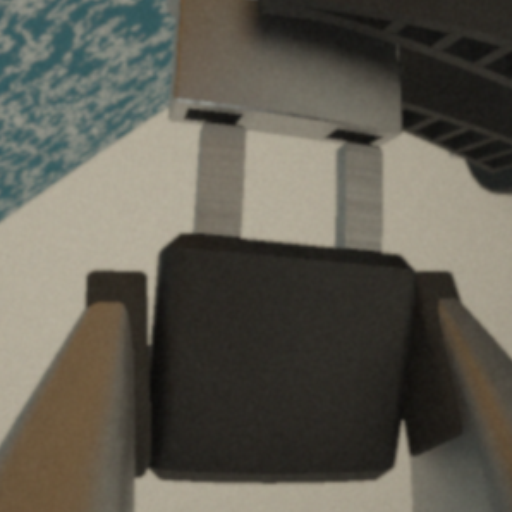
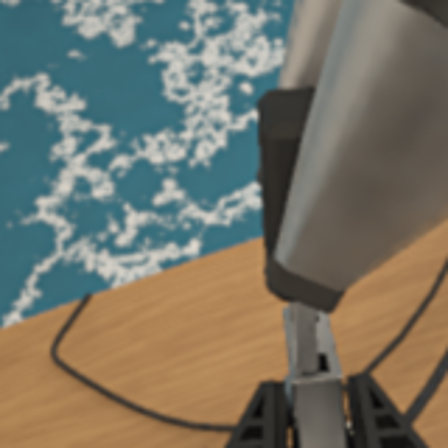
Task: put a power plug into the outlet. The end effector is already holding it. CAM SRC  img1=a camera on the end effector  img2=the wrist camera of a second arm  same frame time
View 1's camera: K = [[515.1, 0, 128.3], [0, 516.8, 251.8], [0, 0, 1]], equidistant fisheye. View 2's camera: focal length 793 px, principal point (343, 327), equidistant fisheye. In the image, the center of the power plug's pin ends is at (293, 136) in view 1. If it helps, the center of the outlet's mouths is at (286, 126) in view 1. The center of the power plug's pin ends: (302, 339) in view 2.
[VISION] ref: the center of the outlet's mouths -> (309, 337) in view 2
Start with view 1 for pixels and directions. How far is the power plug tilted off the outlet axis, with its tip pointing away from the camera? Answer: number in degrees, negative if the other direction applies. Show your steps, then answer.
If it were straight, the power plug would be seen about 73° from end-on
It's seen about 71° from end-on
Its tail end leans 73 - 71 = 2° nearer to the camera, so its tip points further from the camera
So: 2
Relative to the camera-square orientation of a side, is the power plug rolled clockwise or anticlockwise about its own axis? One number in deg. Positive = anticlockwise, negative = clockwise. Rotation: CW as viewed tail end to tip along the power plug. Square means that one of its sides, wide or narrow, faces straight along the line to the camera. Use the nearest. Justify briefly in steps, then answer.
Across its tip, its midline runs from (201, 124) to (376, 149)
Square to the camera, that would run from (201, 134) to (385, 140)
So it's rolled about 18° clockwise
So: -18
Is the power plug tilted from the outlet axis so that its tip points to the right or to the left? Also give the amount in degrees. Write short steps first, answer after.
Tip at (293, 136)
30 mm back along its center line: (283, 339)
If it were straight, that would be at (280, 338)
The difference has a component of 3.1 px to the right
At about 6.85 px/mm, that's 3.1 / 6.85 = 0.5 mm
Its tail end leans asin(0.5 / 30) = 1° that way, so its tip points to the left
So: Left, 1°
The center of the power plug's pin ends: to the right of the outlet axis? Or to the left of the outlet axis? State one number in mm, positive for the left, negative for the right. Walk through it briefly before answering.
Tip at (293, 136), outlet at (286, 126)
Gap along the axis ≈ 0.7 mm
Pushed straight in, it lands at (293, 131)
Its miss has a component of 8.0 px to the right
Scale that way ≈ 6.65 px/mm
Offset = 8.0 / 6.65 = 1.2 mm
So: -1.2
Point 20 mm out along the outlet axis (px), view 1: (278, 263)
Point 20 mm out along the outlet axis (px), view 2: (302, 250)
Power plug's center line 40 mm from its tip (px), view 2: (295, 153)
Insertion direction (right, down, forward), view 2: [0.06, 0.89, 0.46]
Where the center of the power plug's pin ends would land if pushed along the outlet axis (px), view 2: (302, 342)
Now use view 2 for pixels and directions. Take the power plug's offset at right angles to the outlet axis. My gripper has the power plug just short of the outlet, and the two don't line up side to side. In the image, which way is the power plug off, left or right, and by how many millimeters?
Left, 1.6 mm
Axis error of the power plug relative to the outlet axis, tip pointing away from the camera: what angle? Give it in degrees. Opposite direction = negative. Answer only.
0
